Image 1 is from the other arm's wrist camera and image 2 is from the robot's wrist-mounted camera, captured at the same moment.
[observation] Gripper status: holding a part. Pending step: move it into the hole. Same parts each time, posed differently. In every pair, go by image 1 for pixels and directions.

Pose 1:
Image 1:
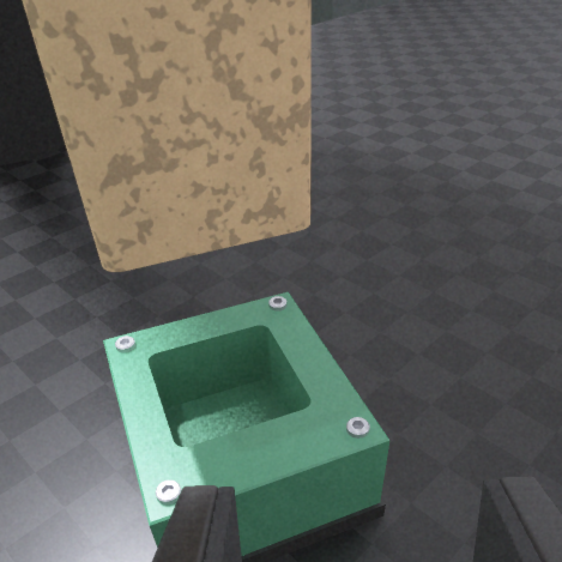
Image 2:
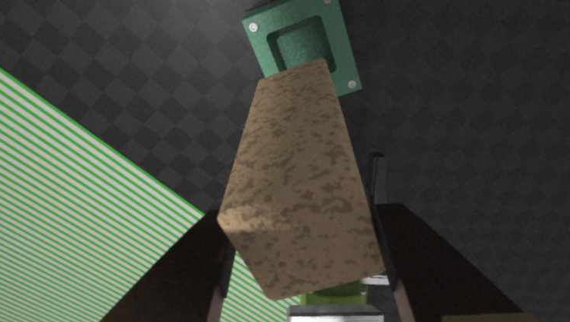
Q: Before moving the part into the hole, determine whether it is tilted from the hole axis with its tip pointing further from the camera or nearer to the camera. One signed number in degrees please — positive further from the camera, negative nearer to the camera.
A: 0.0
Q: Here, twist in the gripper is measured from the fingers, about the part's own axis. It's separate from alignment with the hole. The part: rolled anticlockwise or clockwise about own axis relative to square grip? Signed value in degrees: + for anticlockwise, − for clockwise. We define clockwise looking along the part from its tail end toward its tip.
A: +18.0
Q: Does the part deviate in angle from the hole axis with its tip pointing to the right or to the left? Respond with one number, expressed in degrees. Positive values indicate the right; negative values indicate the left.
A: 0.0
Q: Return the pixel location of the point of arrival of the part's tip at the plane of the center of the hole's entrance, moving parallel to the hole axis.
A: (221, 409)

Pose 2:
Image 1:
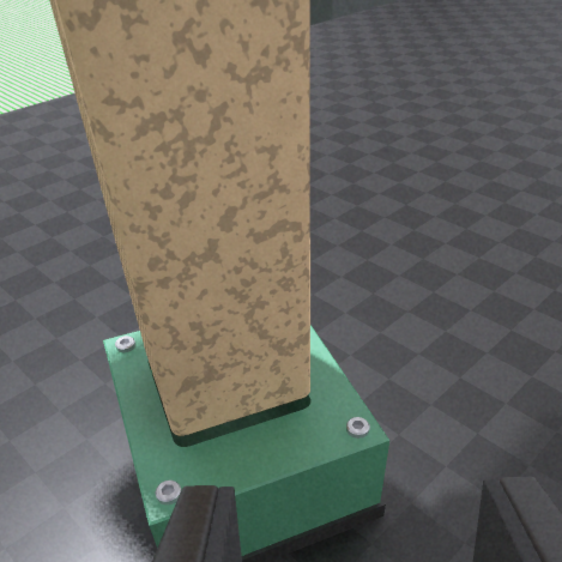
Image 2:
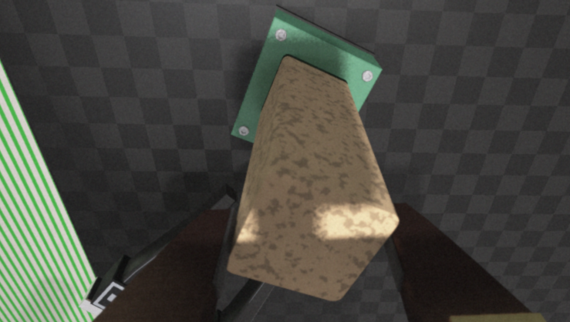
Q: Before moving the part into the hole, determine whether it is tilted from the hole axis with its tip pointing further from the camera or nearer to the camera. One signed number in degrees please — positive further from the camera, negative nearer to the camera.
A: -0.1
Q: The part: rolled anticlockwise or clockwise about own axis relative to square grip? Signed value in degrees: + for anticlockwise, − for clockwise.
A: -25.9
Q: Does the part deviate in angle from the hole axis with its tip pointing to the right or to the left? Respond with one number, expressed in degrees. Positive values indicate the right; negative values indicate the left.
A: +0.1
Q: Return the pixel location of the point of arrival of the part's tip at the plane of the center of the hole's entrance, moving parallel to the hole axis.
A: (226, 379)

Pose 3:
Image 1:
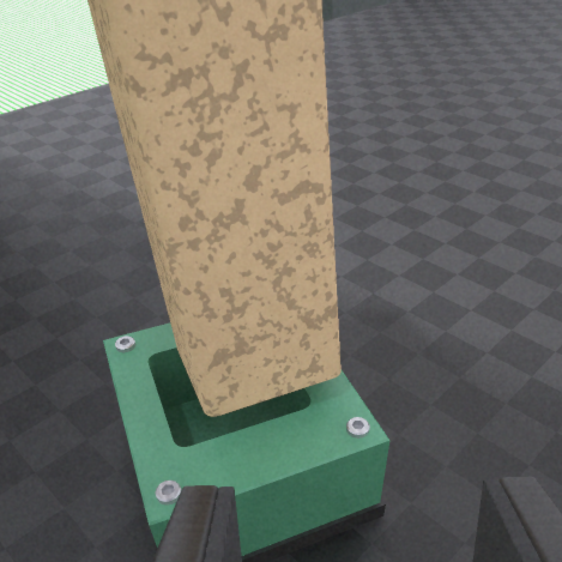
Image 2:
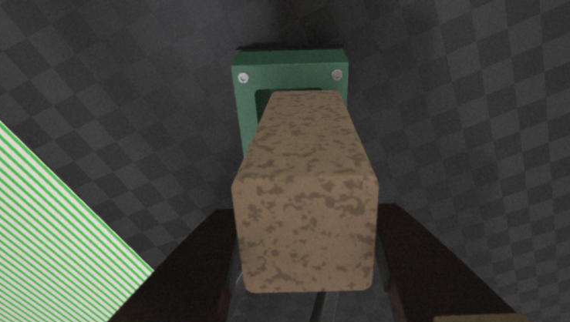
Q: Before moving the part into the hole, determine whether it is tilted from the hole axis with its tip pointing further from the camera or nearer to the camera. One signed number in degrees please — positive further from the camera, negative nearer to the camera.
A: -8.0
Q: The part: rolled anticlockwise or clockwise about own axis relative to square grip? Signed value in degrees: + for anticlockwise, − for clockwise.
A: -0.1
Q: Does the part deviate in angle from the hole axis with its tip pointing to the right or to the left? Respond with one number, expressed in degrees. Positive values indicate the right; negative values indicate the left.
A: +2.9
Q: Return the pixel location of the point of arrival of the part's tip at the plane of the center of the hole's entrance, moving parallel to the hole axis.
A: (255, 371)

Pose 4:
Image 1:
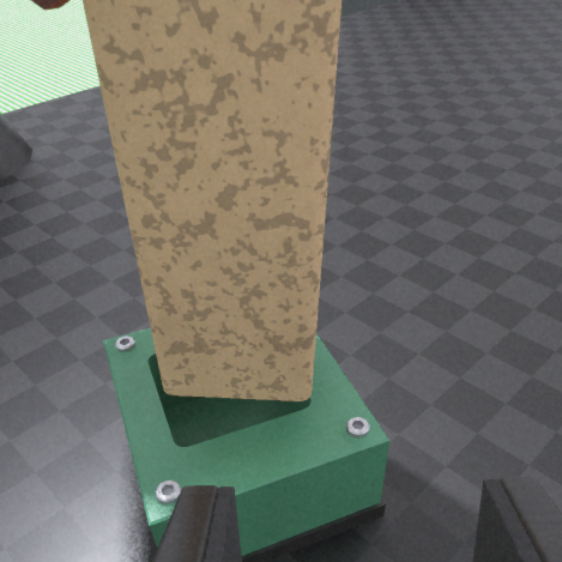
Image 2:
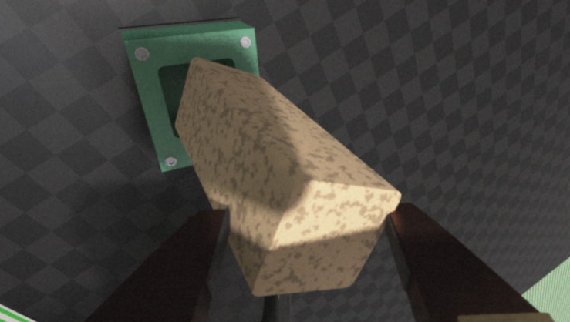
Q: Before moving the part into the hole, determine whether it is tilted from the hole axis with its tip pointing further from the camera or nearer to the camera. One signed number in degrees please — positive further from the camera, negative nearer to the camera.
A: +2.7
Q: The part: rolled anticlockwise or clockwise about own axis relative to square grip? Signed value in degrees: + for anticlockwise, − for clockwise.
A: -25.9
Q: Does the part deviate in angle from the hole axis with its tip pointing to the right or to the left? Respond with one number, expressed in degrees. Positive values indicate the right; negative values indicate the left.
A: -2.3
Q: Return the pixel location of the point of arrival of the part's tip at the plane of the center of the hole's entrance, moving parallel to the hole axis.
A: (246, 373)

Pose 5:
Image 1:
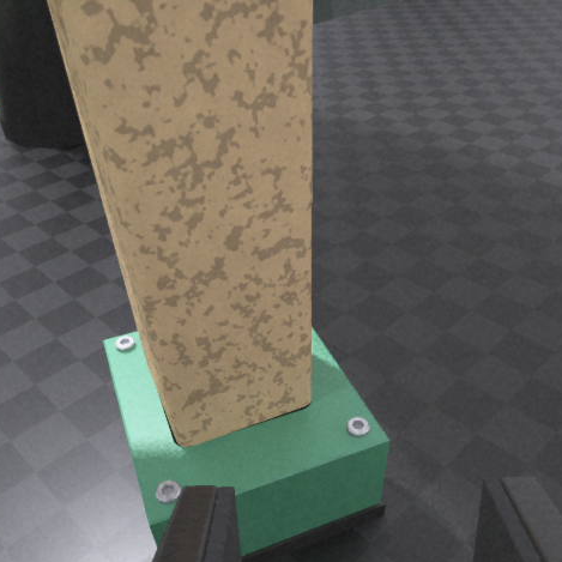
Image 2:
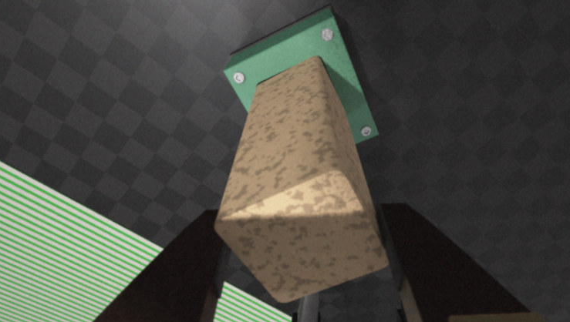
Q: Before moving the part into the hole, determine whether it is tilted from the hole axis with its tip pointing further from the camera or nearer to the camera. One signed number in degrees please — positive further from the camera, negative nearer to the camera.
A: 0.0
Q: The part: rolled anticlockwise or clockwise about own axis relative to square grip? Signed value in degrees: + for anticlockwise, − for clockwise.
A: +25.4
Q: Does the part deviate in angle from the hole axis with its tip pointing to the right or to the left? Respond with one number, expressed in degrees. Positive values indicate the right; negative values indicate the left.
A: 0.0
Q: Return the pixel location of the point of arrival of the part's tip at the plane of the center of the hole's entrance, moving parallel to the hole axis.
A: (226, 379)

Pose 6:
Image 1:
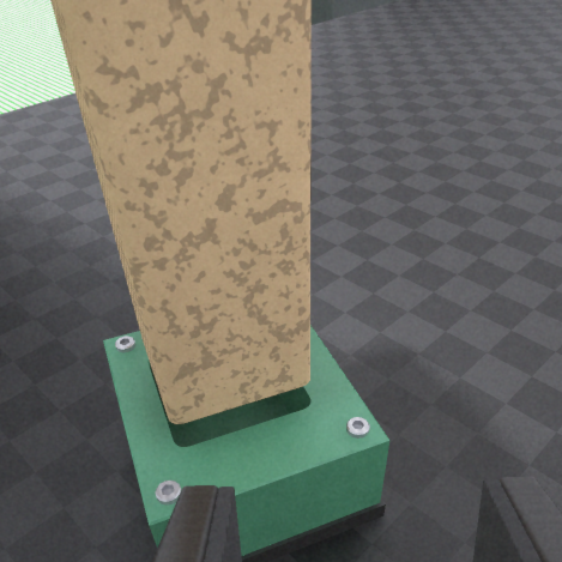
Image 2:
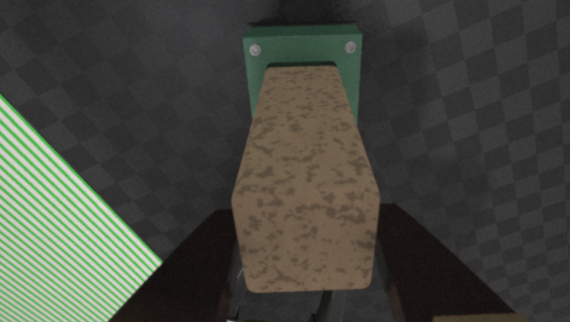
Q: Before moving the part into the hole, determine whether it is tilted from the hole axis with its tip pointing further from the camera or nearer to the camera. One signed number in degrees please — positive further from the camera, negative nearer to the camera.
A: 0.0
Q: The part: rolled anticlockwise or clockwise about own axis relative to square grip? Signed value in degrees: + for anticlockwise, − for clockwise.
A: 0.0
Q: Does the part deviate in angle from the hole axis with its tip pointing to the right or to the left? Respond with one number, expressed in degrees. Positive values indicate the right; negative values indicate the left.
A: 0.0
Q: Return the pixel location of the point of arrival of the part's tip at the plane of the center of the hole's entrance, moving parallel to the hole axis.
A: (226, 379)
